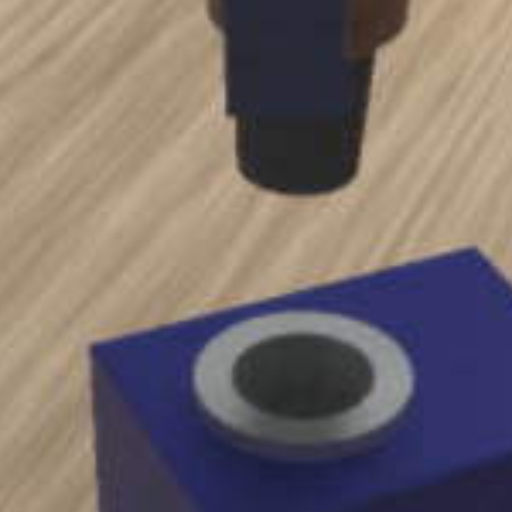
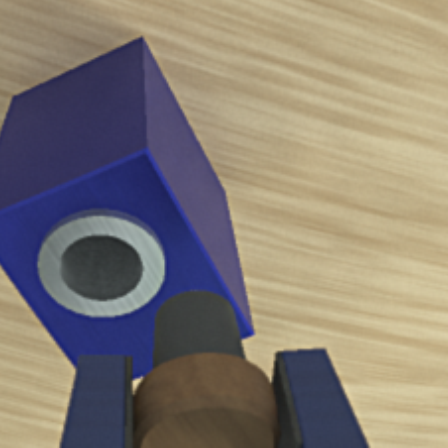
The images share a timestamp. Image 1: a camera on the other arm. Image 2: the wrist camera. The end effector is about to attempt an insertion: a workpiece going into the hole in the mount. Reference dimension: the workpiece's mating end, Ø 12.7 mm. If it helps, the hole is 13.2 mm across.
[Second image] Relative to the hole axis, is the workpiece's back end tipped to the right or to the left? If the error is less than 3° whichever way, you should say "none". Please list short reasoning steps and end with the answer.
Leading end at [194, 320]
20 mm back along its center line: [205, 425]
If it were straight, that would be at [205, 421]
The difference has a component of 0.1 px to the left
At about 8.26 px/mm, that's 0.1 / 8.26 = 0.0 mm
Its back end leans asin(0.0 / 20) = 0° that way
=> none
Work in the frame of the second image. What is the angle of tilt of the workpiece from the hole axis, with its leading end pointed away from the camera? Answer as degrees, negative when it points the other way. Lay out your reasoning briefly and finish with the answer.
If it were straight, the workpiece would be seen about 40° from end-on
It's seen about 42° from end-on
Its back end leans 42 - 40 = 2° further from the camera, so its leading end points nearer to the camera
=> -2
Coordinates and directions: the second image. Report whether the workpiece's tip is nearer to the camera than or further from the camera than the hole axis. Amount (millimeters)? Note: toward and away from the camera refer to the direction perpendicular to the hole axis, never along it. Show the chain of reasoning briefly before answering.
The second image: leading end at [194, 320], hole at [101, 268]
The first image: leading end at [297, 164], hole at [303, 374]
Let g be the gap along the axis, d the offset away from the second image's camera, and s the offset to the right in the second image
s ≈ 13.6 mm
In the second image it looks 6.9 mm out along the axis: 0.59 g + 0.8 d - 0.07 s = 6.9
In the first image it looks 19.5 mm out along the axis: 0.8 g + 0.01 d + 0.6 s = 19.5
Solving: g = 14.2 mm, d = -0.6 mm
=> Nearer, 0.6 mm
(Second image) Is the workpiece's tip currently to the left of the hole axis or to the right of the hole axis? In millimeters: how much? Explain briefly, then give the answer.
Leading end at [194, 320], hole at [101, 268]
Gap along the axis ≈ 14.2 mm
Pushed straight in, it lands at [188, 263]
Its miss has a component of 87.5 px to the right
Scale that way ≈ 6.41 px/mm
Offset = 87.5 / 6.41 = 13.7 mm
=> Right, 13.7 mm
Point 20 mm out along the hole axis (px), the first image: [306, 188]
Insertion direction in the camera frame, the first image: [0.01, 0.82, 0.57]
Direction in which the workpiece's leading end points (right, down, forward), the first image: [-0.03, 0.82, 0.58]
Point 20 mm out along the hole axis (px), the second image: [96, 352]
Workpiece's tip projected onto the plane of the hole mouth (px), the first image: [295, 289]
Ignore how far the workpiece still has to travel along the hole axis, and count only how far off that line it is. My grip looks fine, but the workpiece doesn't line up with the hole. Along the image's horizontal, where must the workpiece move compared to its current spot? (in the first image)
To the right of it.
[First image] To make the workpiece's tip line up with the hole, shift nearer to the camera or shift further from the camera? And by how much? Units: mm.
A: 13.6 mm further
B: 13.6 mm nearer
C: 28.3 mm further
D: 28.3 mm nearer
B
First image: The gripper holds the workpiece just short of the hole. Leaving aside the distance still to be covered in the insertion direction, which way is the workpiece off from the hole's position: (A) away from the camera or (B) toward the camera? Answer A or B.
A
